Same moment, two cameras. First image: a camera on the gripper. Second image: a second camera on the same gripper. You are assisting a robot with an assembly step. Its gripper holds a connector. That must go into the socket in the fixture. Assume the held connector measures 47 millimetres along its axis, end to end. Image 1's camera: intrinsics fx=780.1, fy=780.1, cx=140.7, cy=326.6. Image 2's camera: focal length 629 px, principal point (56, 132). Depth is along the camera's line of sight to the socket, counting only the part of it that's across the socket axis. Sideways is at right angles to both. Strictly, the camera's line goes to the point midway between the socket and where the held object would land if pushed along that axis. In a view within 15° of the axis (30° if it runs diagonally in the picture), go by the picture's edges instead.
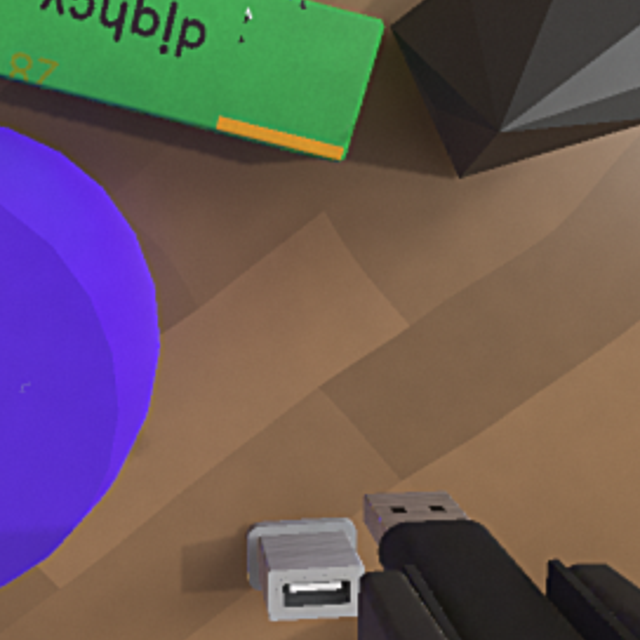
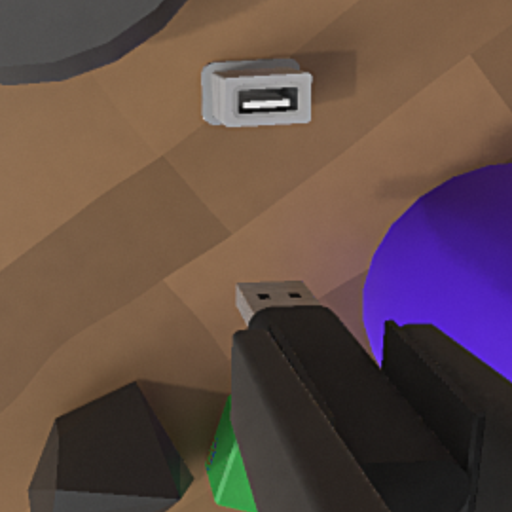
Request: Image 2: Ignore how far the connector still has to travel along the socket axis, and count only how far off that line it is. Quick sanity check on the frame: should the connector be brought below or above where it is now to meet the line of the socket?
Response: Above
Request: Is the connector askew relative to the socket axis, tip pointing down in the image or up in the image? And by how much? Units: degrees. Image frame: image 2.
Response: up, 1 degree
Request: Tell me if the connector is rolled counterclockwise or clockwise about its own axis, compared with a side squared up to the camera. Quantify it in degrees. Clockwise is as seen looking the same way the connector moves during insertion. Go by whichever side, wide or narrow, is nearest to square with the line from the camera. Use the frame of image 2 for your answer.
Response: clockwise, 32 degrees
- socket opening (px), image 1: (316, 593)
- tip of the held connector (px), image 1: (404, 505)
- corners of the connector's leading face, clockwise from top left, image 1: (363, 493), (446, 490), (445, 518), (362, 521)
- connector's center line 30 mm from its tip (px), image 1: (491, 629)
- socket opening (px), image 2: (267, 100)
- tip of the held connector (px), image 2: (268, 292)
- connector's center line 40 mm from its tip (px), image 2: (372, 449)
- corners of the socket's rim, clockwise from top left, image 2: (237, 90), (298, 86), (297, 110), (237, 114)
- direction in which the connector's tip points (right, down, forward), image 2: [0.01, -0.22, 0.97]
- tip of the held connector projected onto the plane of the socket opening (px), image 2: (233, 239)
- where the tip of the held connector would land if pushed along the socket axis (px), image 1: (356, 437)
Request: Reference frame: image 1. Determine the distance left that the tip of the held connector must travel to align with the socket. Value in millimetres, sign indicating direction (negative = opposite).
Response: 19
